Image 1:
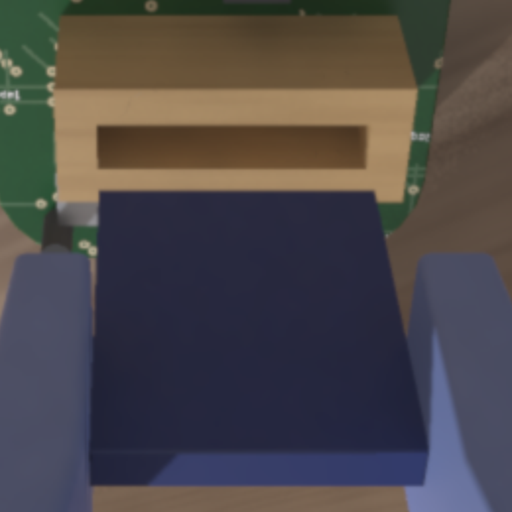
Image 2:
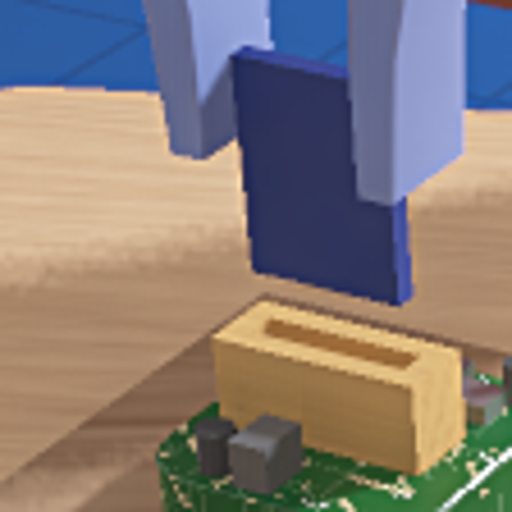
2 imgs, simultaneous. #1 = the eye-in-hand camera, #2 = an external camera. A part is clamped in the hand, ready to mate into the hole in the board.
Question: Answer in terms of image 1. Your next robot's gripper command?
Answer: It's lined up and straight, so guide it straight in.
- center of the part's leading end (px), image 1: [235, 205]
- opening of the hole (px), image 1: [232, 147]
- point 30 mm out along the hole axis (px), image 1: [247, 326]
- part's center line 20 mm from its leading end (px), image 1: [246, 332]
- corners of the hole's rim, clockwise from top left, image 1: [96, 125], [371, 125], [366, 168], [97, 168]
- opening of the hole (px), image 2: [335, 343]
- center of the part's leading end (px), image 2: [332, 285]
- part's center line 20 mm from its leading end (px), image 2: [322, 170]
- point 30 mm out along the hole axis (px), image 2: [320, 173]
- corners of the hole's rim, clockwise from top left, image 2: [250, 331], [269, 317], [422, 355], [403, 370]
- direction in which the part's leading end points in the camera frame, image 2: [-0.02, 0.83, 0.55]
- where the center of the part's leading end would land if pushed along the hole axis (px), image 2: [337, 343]
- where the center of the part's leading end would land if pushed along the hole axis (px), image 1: [231, 149]
